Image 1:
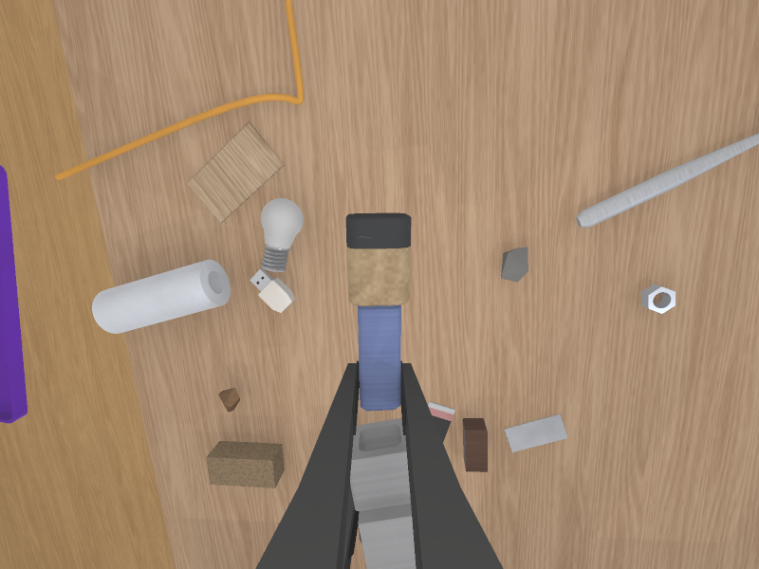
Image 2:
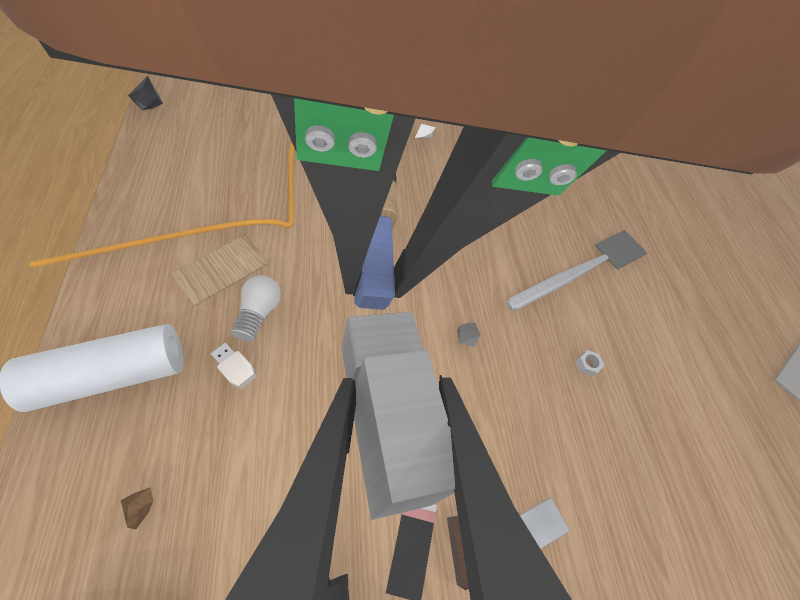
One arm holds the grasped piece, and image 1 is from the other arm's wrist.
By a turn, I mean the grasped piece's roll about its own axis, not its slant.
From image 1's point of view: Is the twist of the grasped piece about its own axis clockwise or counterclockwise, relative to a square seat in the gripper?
counterclockwise
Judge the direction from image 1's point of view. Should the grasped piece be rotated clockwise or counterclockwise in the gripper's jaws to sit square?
clockwise
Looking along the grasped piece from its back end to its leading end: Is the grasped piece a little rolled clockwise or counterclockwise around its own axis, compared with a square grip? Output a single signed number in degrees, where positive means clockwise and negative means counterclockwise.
+12
